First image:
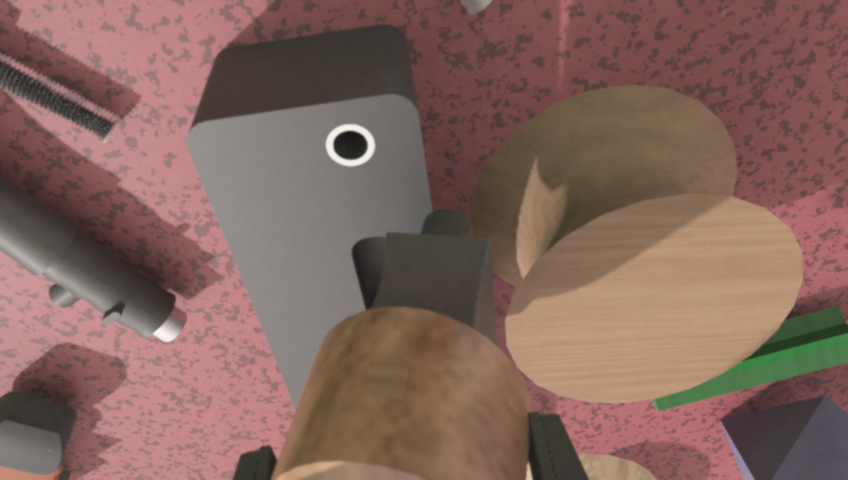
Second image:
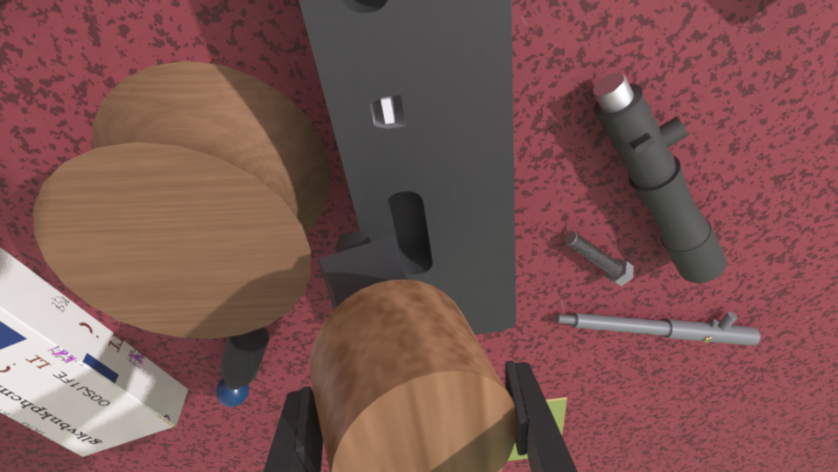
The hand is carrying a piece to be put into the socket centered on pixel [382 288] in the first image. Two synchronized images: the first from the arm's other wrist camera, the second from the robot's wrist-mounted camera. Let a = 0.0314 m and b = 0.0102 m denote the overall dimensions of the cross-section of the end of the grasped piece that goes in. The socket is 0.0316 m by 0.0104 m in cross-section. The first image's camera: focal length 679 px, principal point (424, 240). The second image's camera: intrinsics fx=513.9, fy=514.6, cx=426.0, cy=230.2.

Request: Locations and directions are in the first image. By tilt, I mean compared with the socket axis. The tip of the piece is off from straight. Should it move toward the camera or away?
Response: away

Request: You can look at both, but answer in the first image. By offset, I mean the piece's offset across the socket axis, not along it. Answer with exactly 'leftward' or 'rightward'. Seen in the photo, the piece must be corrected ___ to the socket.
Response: leftward

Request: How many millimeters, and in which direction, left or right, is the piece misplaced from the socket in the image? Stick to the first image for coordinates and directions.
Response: 16 mm, right

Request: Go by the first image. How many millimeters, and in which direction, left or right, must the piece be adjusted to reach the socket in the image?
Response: 16 mm, left

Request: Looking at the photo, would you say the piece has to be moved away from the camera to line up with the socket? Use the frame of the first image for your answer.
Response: Yes

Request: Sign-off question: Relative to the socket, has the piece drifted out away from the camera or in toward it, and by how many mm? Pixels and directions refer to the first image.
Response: In toward the camera, 10 mm

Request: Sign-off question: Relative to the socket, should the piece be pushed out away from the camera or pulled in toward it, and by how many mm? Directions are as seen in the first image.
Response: Out away from the camera, 10 mm

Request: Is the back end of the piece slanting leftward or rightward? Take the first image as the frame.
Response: It slants leftward.

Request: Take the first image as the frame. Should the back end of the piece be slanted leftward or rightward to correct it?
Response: It should be slanted rightward.
